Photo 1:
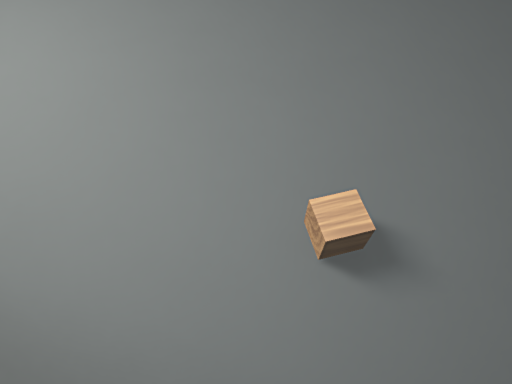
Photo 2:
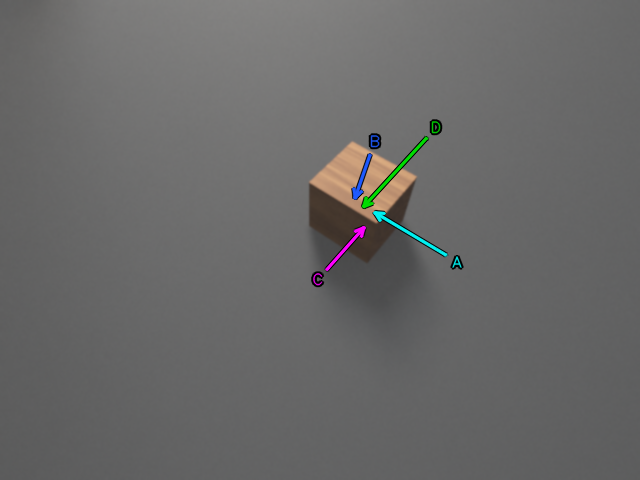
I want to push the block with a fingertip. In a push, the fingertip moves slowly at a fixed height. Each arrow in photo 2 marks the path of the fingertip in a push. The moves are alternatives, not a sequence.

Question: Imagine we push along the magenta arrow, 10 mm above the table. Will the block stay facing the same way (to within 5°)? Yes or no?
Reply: No

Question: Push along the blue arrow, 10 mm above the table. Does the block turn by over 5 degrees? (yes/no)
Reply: yes
